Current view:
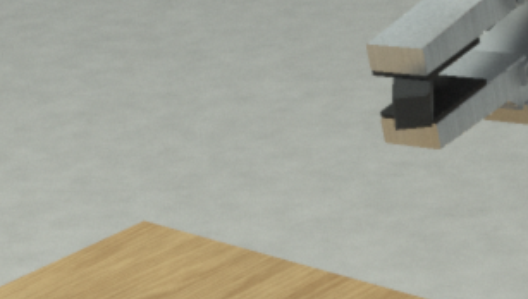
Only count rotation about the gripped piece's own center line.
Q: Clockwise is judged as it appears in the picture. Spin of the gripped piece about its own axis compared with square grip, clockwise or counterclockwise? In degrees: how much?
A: clockwise, 4°
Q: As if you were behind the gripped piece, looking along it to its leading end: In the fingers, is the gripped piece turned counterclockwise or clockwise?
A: counterclockwise
